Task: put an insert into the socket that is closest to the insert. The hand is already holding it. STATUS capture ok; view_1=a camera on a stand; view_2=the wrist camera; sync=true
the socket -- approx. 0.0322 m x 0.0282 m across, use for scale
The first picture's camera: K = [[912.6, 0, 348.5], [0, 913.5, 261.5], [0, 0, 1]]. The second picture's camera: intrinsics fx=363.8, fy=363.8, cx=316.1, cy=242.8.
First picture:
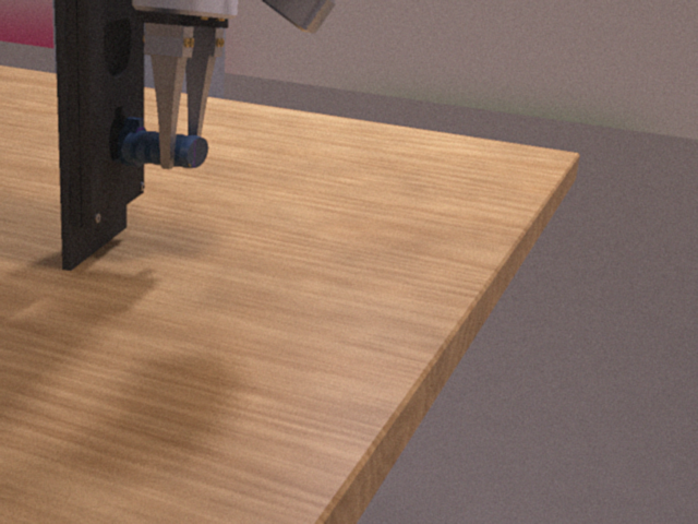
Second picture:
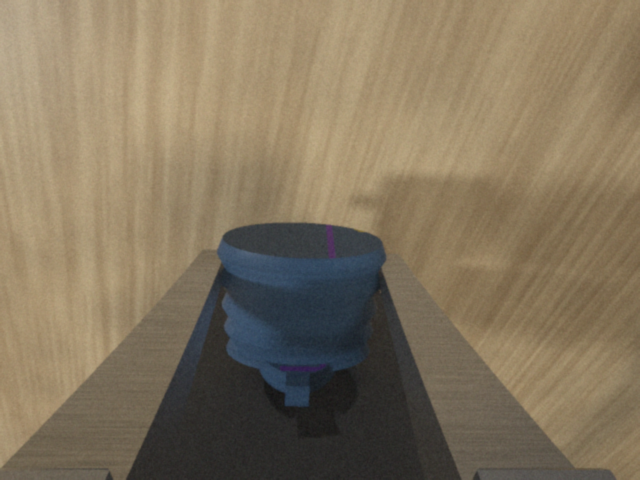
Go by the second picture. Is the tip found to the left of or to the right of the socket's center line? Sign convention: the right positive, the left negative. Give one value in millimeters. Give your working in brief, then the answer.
Tip at (297, 362), socket at (312, 378)
Gap along the axis ≈ 2.5 mm
Pushed straight in, it lands at (297, 367)
Its miss has a component of 15.0 px to the left
Scale that way ≈ 3.16 px/mm
Offset = 15.0 / 3.16 = 4.7 mm
So: -4.7
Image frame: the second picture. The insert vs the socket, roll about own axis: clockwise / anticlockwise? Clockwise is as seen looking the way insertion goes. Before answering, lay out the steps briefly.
Across its tip, its midline runs from (261, 361) to (334, 363)
Matched to the socket, that would run from (260, 364) to (333, 360)
So it's rolled about 6° clockwise
So: Clockwise
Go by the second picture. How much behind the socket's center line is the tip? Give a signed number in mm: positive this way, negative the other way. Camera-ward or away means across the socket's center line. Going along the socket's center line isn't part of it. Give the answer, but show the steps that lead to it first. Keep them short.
The second picture: tip at (297, 362), socket at (312, 378)
The first picture: tip at (125, 144), socket at (118, 138)
Let g be the gap along the axis, d the offset away from the second picture's camera, and s the offset to the right in the second picture
s ≈ -4.7 mm
In the second picture it looks 4.5 mm out along the axis: 0.63 g + 0.78 d + 0.02 s = 4.5
In the first picture it looks 4.2 mm out along the axis: 0.93 g + 0.04 d - 0.36 s = 4.2
Solving: g = 2.5 mm, d = 3.8 mm
So: 3.8
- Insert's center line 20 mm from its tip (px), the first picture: (157, 148)
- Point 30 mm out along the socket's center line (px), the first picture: (167, 143)
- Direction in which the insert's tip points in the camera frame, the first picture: [-0.98, -0.12, 0.13]
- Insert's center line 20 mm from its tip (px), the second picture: (300, 314)
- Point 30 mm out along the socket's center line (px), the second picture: (316, 303)
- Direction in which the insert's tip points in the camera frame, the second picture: [-0.06, 0.86, 0.51]
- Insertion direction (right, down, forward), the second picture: [-0.04, 0.86, 0.51]
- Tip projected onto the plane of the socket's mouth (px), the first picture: (121, 144)
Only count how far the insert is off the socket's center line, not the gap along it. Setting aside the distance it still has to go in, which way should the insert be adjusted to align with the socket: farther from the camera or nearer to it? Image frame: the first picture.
Nearer
